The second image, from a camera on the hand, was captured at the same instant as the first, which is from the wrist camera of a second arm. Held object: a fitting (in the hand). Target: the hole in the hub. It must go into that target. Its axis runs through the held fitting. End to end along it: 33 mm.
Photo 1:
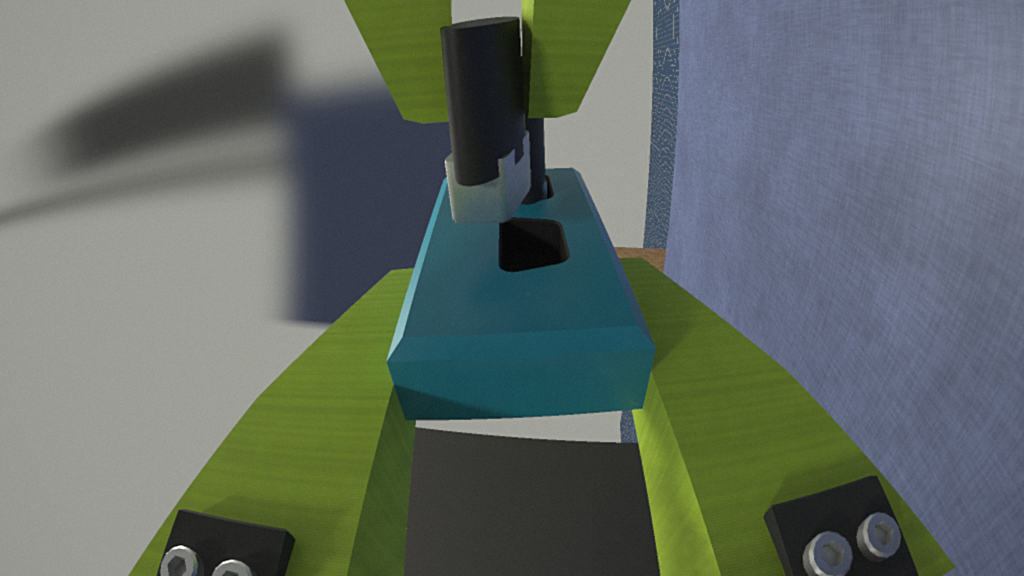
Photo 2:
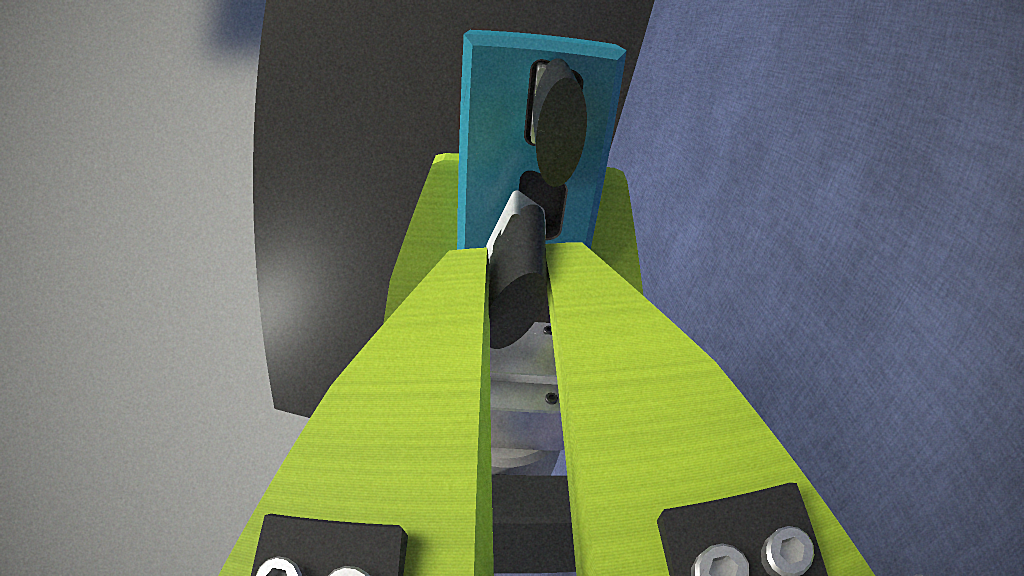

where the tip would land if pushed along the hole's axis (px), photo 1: (499, 243)
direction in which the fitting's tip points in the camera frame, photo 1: [0.05, 0.79, 0.61]
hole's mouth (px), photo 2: (540, 209)
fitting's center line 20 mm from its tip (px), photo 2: (514, 274)
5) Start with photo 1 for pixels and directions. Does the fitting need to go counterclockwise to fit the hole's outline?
Yes
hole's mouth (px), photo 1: (532, 240)
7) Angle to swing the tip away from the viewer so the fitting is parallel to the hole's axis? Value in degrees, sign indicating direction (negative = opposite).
-4
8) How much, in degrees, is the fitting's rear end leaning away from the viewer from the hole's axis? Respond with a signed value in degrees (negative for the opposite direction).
-4
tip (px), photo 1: (496, 201)
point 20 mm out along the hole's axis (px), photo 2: (543, 248)
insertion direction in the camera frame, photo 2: [0.02, -0.61, 0.79]
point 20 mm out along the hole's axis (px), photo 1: (529, 140)
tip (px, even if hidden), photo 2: (516, 224)
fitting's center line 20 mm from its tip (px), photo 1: (488, 95)
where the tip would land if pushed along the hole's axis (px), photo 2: (517, 208)
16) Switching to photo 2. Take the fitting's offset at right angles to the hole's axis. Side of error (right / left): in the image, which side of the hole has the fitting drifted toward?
Left
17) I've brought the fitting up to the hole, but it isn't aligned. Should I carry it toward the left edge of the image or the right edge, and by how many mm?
The right edge, 6.4 mm
